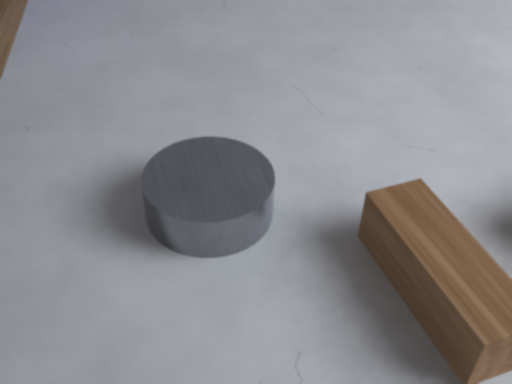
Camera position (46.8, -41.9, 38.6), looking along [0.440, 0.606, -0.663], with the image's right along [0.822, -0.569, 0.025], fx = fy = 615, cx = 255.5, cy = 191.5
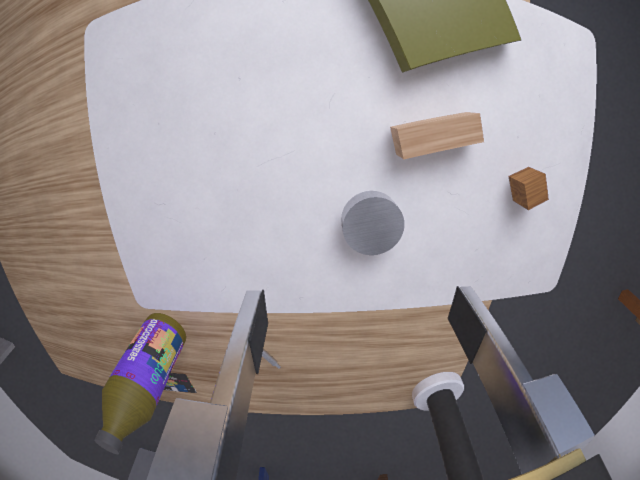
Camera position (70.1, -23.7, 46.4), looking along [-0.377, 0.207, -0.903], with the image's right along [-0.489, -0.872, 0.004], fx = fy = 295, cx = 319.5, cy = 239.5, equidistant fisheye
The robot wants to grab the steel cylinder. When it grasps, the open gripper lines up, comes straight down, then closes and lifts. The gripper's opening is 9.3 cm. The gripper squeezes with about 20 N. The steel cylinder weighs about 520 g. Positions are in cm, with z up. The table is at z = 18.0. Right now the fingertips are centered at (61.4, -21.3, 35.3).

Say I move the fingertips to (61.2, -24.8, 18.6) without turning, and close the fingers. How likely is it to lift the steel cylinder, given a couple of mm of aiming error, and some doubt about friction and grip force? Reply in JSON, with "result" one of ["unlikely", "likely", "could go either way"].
{"result": "unlikely"}
